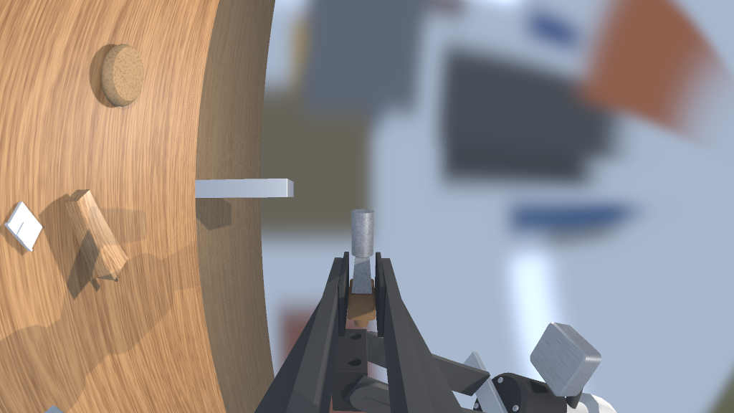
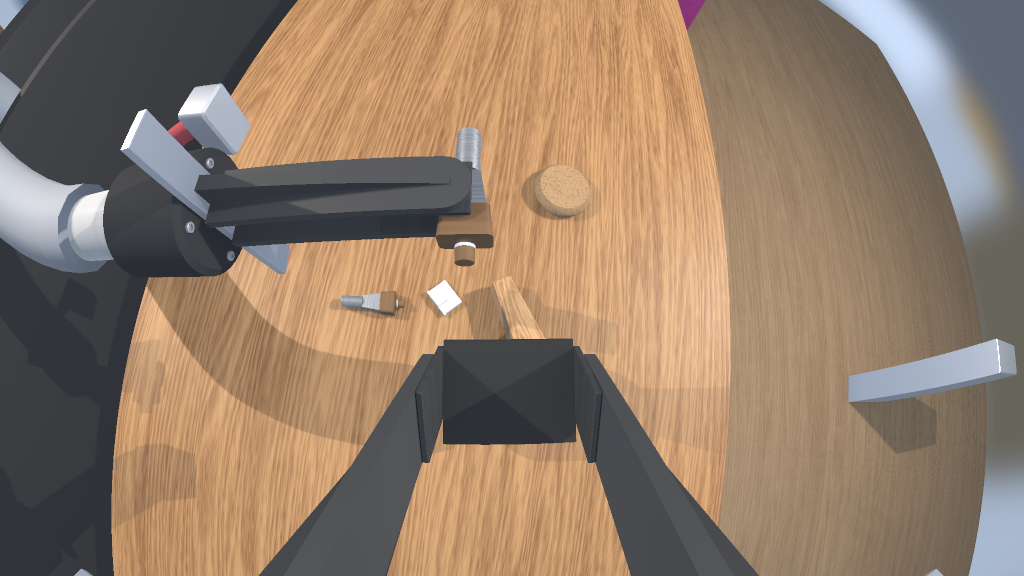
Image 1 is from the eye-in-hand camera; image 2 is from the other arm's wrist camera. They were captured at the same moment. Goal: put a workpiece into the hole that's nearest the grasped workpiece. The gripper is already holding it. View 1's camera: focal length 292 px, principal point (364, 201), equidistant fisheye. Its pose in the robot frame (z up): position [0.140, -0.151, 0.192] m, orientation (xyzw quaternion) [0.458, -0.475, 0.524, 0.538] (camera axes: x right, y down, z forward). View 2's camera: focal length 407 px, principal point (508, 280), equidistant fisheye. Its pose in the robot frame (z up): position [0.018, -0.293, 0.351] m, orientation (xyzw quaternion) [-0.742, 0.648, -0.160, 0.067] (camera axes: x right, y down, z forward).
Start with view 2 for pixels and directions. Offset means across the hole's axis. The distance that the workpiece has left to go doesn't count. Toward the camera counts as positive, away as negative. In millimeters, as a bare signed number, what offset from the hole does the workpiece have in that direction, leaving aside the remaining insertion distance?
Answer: 3.4
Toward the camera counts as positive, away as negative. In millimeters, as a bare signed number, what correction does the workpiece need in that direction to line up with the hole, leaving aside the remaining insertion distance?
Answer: -3.4
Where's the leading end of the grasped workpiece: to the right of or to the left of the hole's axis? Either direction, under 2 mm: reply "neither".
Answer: left
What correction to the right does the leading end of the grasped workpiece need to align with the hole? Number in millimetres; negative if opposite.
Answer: 2.6
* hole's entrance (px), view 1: (354, 361)
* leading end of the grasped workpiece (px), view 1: (361, 323)
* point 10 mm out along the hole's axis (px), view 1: (354, 348)
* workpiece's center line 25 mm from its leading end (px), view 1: (361, 281)
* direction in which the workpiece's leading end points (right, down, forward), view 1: [-0.02, 0.99, 0.15]
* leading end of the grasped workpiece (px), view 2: (464, 263)
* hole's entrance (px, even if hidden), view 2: (470, 342)
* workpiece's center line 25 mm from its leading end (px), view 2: (466, 204)
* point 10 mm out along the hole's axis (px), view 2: (470, 315)
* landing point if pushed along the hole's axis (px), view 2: (463, 341)
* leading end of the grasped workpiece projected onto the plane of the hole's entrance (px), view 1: (360, 364)
